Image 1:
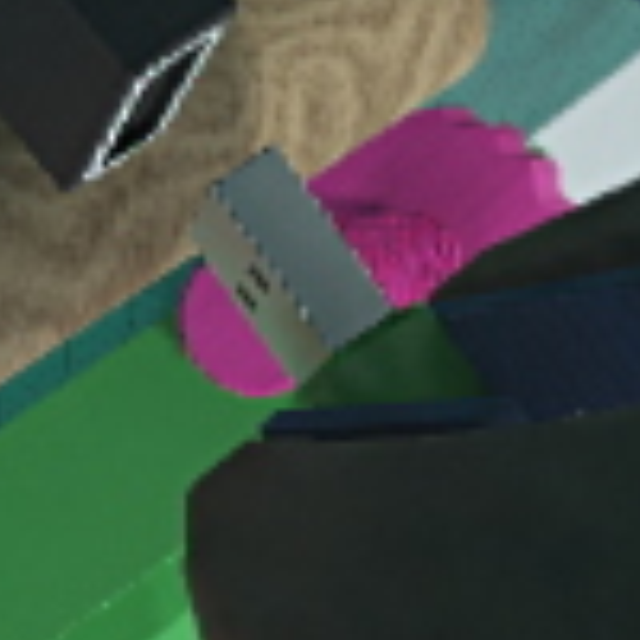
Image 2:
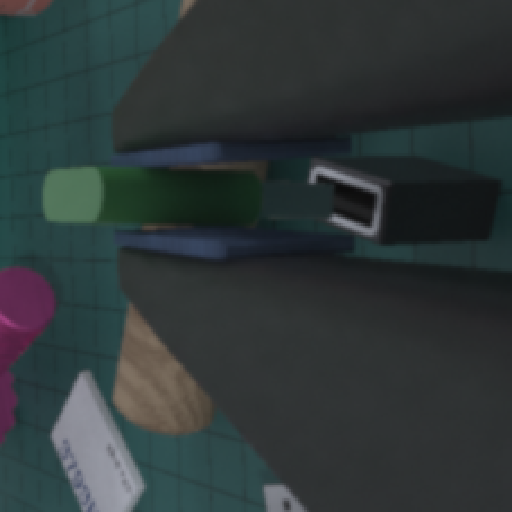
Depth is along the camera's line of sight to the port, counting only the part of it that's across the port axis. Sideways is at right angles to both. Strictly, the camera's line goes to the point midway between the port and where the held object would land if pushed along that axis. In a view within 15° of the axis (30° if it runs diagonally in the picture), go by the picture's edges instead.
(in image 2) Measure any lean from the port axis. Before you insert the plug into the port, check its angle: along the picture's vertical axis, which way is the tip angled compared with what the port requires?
Down
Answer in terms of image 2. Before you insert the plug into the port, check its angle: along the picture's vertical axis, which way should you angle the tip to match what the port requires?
Up
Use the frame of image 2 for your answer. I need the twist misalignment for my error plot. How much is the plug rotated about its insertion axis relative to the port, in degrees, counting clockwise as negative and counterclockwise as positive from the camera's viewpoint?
14.6°
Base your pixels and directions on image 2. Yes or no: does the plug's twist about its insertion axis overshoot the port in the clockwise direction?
No
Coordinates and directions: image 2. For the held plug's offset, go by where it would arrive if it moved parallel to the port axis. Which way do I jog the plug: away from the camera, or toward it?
away
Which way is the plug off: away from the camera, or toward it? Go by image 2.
toward
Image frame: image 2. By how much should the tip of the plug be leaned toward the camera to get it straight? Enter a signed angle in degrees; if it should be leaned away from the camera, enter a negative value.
-3.2°
